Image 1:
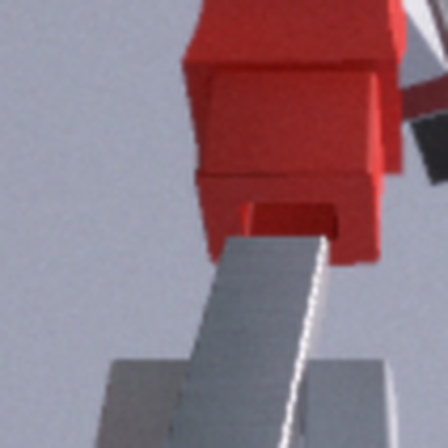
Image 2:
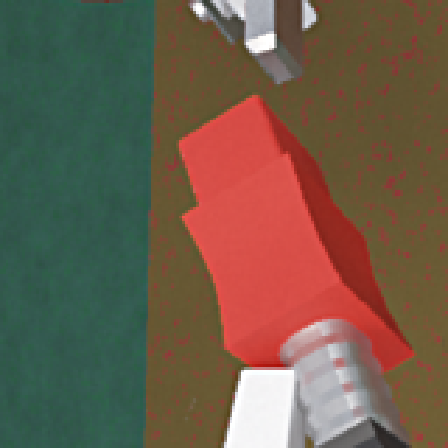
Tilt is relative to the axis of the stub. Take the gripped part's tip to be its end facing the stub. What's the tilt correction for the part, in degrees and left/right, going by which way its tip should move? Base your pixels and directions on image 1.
7° left
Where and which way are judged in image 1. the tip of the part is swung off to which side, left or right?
right
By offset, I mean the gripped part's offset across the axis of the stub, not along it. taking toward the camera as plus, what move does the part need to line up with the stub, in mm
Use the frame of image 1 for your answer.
+5 mm
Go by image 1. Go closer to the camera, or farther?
Closer.
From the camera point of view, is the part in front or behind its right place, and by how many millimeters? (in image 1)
Behind, 5 mm
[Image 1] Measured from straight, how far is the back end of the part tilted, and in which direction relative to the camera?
16°, toward the camera
